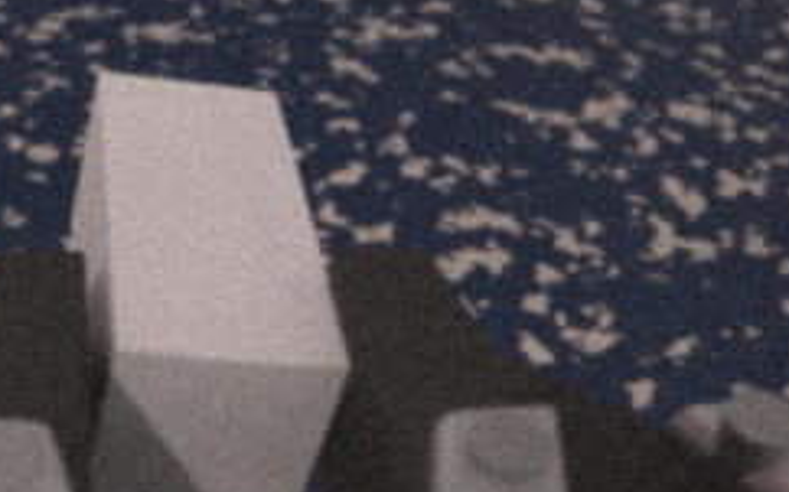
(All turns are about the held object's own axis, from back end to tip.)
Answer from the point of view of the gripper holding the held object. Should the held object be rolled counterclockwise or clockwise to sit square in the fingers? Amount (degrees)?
7° counterclockwise
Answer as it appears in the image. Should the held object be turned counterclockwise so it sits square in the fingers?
Yes
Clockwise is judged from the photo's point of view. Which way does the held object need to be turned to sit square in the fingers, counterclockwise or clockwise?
Counterclockwise
